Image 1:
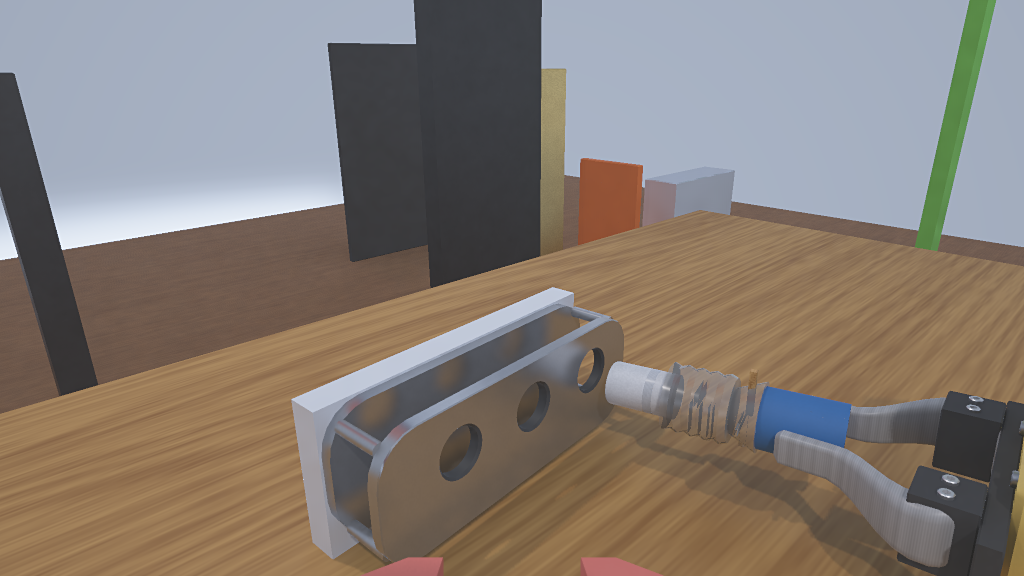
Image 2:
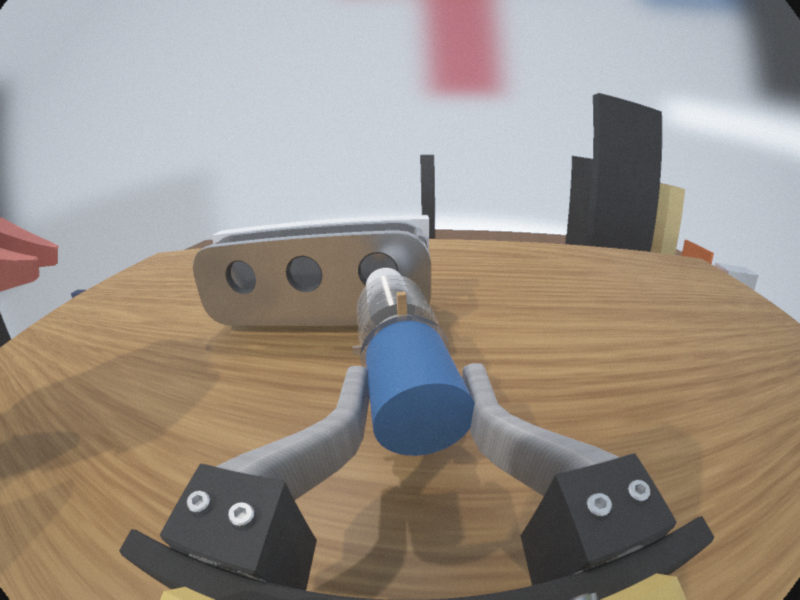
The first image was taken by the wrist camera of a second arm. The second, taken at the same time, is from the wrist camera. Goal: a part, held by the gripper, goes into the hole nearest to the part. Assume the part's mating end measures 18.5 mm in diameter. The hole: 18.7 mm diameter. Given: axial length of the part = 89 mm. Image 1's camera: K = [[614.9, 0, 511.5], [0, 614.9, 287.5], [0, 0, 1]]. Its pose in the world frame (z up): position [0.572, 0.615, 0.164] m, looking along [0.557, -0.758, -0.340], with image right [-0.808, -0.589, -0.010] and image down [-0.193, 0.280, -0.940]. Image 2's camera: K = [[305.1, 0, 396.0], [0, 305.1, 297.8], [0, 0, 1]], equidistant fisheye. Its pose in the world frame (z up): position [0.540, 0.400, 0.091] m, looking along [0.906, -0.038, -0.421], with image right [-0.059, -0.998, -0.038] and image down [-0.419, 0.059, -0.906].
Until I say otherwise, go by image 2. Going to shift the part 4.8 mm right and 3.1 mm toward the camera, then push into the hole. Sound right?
Not yet. That move goes the wrong way. Swing the part's tail end 9 deg left and 4 deg away from the camera, pivoting on its tip. Move the part 4.8 mm left and 3.1 mm toward the camera. Then guide it straight in.
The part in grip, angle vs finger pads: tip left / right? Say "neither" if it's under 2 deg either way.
left
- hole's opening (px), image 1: x=591, y=370
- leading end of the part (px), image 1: x=613, y=381
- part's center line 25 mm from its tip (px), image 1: x=669, y=395
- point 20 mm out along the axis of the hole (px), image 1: x=631, y=384
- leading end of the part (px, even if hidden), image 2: x=384, y=285
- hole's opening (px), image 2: x=378, y=271
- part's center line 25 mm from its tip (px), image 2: x=391, y=307
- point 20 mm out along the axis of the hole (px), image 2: x=374, y=286
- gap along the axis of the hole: 8.9 mm
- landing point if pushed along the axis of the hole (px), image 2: x=386, y=278
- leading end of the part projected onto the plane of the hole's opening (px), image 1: x=596, y=375
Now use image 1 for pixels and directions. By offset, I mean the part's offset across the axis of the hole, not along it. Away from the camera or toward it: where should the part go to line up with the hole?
Toward it
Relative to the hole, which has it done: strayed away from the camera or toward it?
away
